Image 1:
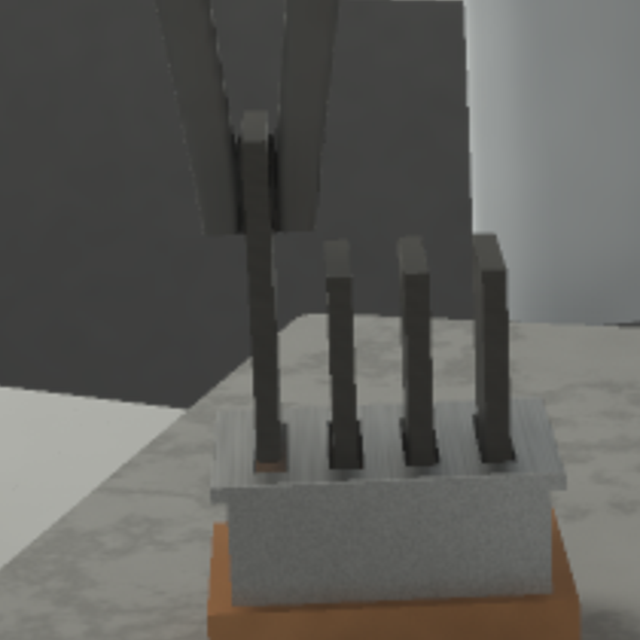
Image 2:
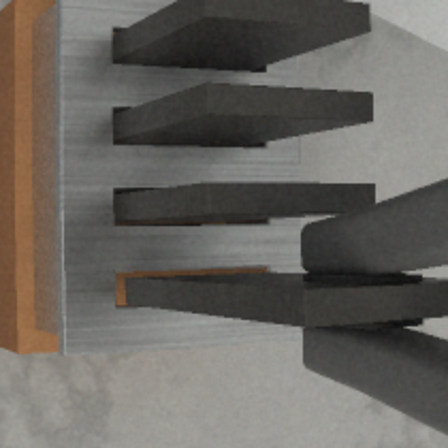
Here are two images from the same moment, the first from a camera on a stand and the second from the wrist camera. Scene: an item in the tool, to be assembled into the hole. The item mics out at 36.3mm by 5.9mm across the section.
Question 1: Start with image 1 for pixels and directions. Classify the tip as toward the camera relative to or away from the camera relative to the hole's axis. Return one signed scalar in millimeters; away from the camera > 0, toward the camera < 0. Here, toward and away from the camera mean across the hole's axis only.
-0.3

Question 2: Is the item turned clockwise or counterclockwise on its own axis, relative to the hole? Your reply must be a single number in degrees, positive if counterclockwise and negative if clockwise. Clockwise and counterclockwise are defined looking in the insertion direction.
0

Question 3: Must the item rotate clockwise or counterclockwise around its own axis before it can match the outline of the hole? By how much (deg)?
0°
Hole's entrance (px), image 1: (271, 446)
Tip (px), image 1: (269, 439)
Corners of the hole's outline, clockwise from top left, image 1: (256, 423), (286, 422), (286, 471), (254, 472)
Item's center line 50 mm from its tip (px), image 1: (260, 240)
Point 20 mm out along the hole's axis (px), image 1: (267, 368)
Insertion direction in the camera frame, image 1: [0.05, 0.96, 0.29]
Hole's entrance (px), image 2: (195, 286)
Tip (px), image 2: (200, 287)
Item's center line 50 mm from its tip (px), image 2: (313, 296)
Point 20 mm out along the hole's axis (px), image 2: (234, 289)
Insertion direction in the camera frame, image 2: [-0.46, 0.03, 0.89]
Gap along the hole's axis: 2.0 mm
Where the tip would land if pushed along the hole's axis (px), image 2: (196, 287)
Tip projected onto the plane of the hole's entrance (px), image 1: (270, 447)

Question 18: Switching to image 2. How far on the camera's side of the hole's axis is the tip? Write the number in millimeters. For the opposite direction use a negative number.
-0.3

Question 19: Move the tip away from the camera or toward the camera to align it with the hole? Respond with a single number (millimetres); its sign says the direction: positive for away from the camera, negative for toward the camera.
-0.3

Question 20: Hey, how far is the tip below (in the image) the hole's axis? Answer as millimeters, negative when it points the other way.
0.2
